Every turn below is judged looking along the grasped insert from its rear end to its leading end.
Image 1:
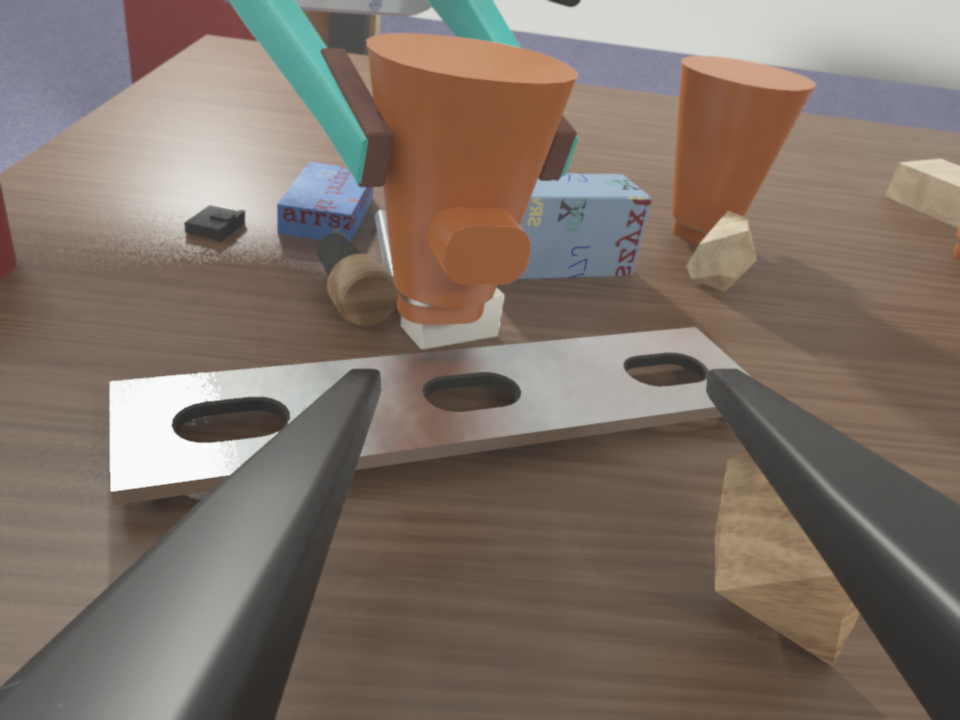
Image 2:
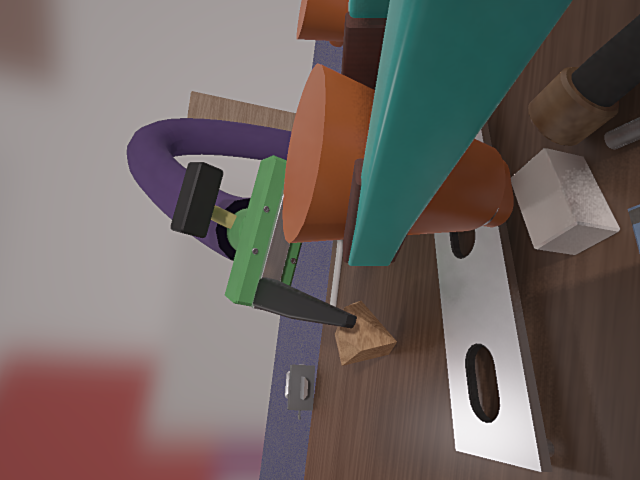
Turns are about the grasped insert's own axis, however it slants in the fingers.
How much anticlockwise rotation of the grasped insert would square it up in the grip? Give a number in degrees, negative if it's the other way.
9

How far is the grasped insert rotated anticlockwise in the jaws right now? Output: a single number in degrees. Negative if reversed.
-9
